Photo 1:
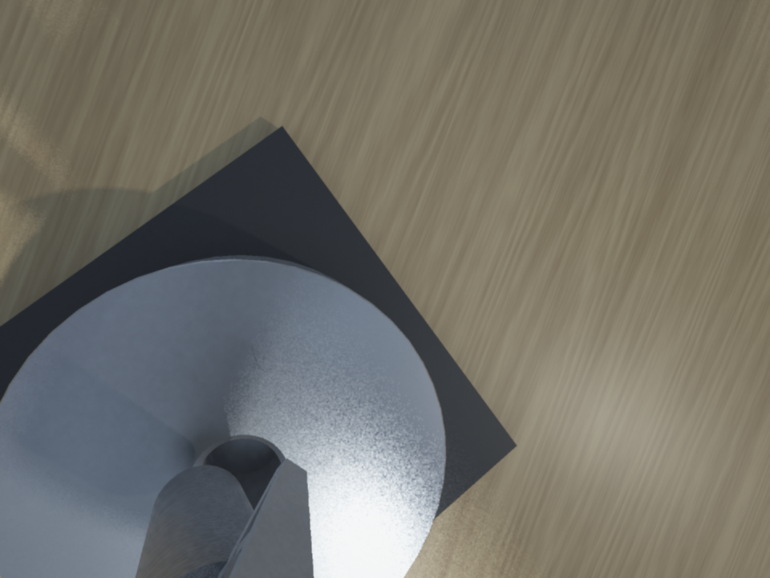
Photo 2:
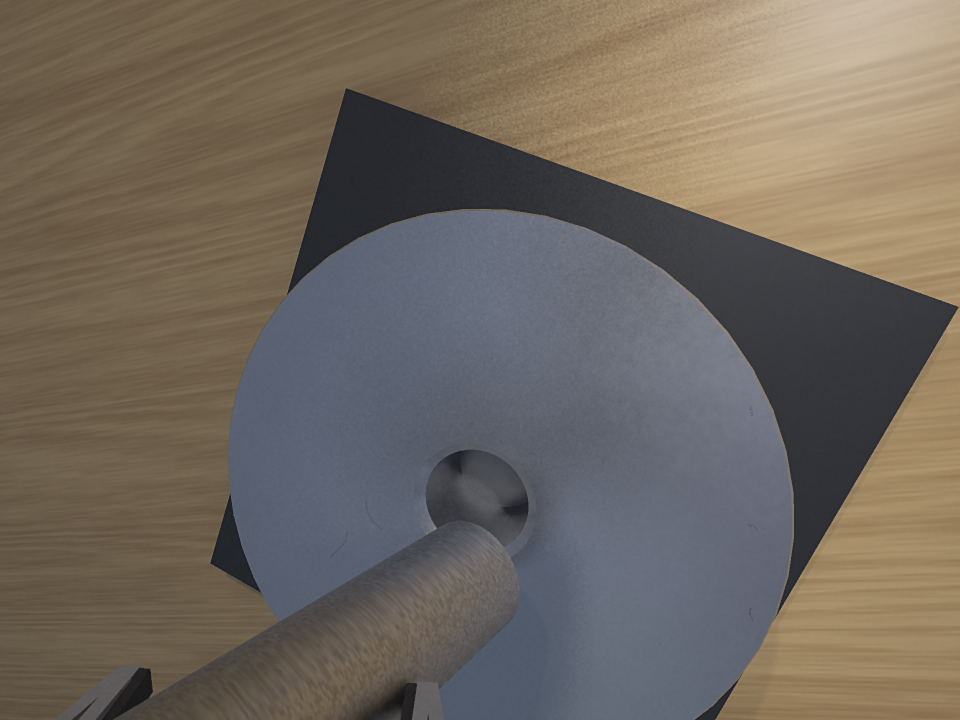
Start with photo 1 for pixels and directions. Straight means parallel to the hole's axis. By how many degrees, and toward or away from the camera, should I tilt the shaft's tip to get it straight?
17.6 degrees, toward the camera.
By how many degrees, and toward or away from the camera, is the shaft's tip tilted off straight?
17.6 degrees, away from the camera.
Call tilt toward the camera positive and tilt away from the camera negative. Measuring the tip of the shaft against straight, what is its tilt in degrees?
-17.6°
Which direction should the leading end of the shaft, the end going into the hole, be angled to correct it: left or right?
right
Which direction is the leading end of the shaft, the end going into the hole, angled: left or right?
left
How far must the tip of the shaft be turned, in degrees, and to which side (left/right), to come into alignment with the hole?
6.2 degrees, right
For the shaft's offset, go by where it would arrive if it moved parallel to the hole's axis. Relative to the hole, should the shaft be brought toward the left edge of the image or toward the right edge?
It should be brought toward the right edge.
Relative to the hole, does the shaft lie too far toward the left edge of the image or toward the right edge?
It lies too far toward the left edge.
